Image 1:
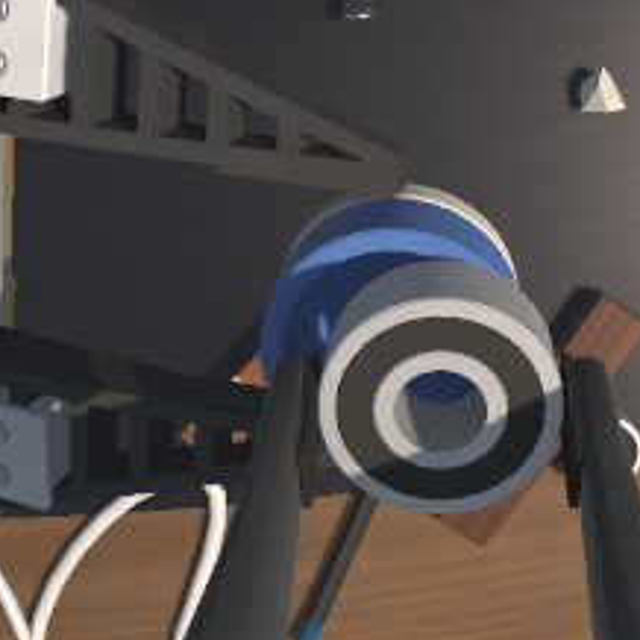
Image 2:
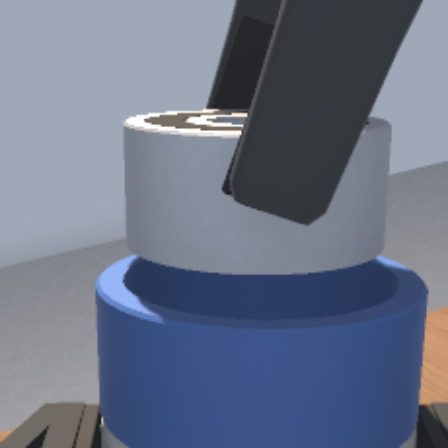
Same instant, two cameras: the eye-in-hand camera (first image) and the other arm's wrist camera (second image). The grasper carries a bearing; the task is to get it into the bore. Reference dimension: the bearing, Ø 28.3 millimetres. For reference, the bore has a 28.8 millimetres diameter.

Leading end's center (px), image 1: (440, 365)
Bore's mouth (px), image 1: (393, 356)
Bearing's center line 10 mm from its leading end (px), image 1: (440, 400)
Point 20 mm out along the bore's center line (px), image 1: (386, 427)
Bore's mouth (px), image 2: (260, 276)
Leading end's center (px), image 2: (254, 241)
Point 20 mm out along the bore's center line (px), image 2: (264, 80)
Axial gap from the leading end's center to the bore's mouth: 2.4 mm
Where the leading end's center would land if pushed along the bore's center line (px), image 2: (253, 262)
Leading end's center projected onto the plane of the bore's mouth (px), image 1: (440, 358)
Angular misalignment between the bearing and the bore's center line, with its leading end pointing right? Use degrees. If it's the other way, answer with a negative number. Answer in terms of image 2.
0
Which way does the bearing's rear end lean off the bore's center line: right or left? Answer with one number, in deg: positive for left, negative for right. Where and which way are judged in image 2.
0
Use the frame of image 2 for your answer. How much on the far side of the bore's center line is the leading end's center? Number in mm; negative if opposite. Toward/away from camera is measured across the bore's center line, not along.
5.9
